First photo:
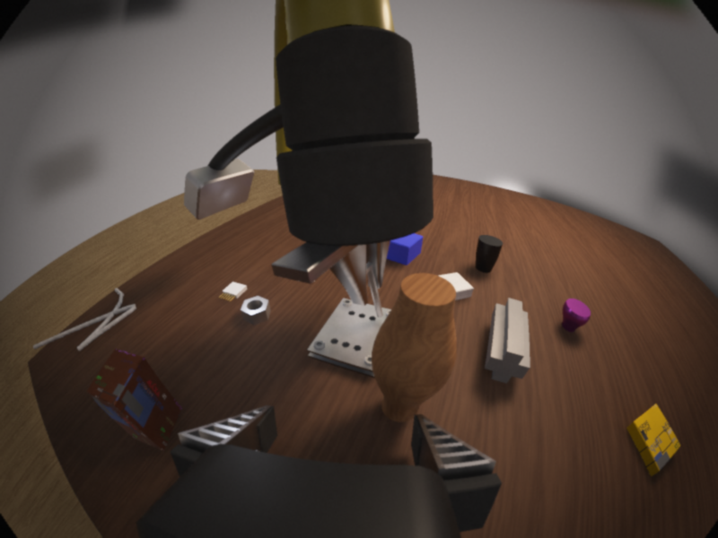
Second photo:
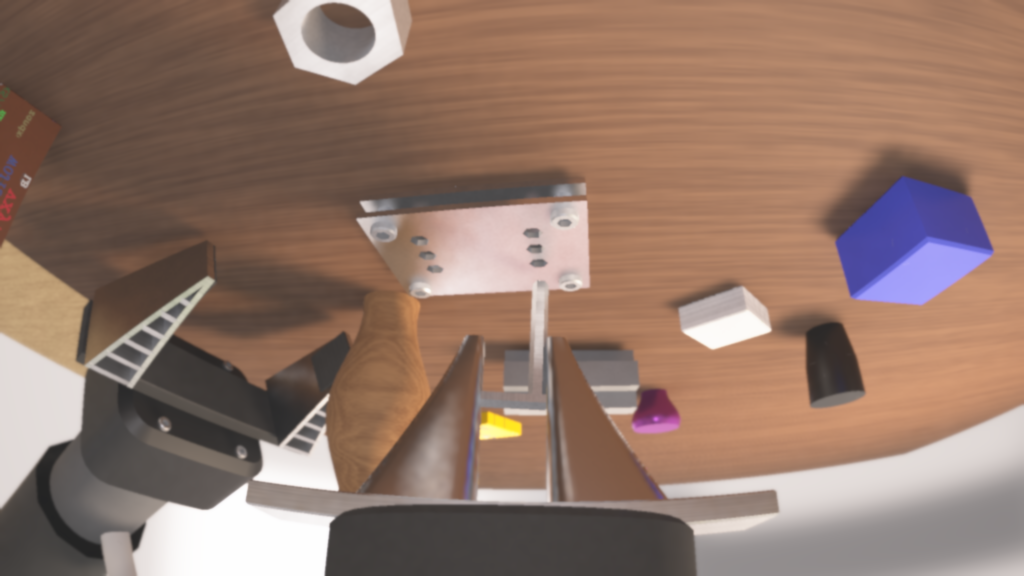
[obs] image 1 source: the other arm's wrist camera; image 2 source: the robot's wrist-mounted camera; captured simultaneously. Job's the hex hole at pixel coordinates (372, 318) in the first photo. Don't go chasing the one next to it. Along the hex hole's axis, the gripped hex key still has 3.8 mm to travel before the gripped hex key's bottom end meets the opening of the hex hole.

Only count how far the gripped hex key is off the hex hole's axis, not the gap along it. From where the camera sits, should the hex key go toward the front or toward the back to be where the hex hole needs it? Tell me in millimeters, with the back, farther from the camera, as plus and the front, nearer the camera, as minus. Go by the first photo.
+1.3 mm

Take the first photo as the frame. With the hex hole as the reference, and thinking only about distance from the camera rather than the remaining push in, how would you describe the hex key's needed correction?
Further from the camera

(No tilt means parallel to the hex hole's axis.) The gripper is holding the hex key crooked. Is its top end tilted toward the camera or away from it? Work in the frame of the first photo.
away

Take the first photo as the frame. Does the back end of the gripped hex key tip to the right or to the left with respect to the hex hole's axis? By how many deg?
left, 15°

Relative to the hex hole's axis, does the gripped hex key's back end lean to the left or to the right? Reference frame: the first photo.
left

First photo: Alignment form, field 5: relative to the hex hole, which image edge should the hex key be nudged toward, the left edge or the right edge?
Left edge

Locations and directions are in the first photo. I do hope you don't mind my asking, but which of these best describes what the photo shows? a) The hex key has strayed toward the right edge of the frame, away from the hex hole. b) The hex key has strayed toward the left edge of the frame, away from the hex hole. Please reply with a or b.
a
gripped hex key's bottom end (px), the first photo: [380, 316]
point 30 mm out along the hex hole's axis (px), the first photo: [374, 281]
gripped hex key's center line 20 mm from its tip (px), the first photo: [374, 291]
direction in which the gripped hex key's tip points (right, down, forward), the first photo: [0.22, 0.86, 0.46]
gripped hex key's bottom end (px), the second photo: [540, 284]
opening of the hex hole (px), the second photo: [538, 263]
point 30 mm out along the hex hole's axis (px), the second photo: [539, 367]
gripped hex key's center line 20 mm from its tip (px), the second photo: [538, 342]
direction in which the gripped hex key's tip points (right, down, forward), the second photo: [0.06, -0.74, 0.67]
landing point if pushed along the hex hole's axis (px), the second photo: [540, 272]
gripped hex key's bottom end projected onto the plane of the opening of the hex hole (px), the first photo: [379, 320]

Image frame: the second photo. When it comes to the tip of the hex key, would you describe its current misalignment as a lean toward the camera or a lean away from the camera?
Away

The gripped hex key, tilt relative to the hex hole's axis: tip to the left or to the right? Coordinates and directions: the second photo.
right
